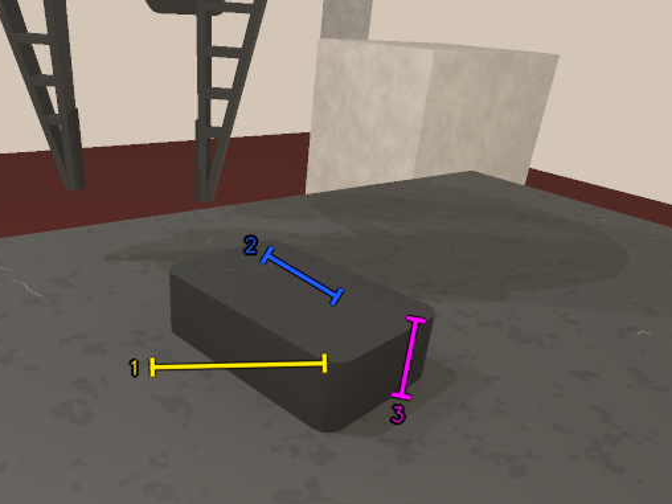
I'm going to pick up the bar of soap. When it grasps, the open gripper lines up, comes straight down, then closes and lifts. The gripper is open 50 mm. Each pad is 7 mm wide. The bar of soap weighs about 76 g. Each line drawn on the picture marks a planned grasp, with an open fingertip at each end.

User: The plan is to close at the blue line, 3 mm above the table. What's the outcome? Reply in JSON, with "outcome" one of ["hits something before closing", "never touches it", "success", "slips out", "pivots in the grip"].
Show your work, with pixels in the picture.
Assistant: Open fingertips: (267, 255) and (336, 296)
Way in: clear.
Between the pads: nothing. They close 11 mm to the side of it.
Answer: {"outcome": "never touches it"}
